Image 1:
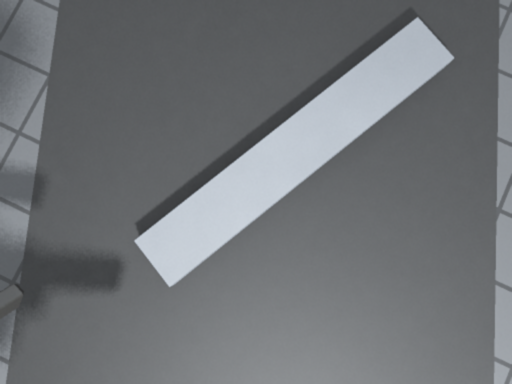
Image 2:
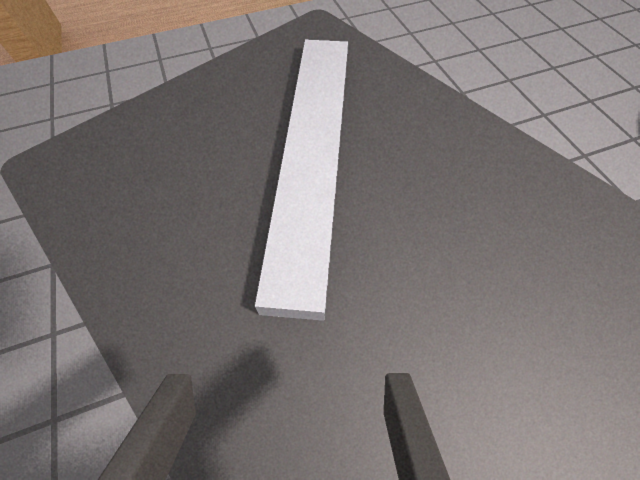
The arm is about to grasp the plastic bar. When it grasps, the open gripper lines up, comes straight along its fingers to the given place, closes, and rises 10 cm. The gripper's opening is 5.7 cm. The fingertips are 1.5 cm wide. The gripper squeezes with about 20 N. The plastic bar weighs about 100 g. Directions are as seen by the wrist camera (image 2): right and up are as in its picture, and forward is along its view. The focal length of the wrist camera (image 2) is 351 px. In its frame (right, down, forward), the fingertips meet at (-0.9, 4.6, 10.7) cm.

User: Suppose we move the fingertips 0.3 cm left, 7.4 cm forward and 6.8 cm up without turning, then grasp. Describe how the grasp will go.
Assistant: The fingers miss it, and close on air.

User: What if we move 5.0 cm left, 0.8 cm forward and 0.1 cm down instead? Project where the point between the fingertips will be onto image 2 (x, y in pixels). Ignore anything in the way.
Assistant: (138, 384)

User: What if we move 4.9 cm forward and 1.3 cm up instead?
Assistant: (298, 313)

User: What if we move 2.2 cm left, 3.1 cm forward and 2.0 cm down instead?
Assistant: (239, 407)
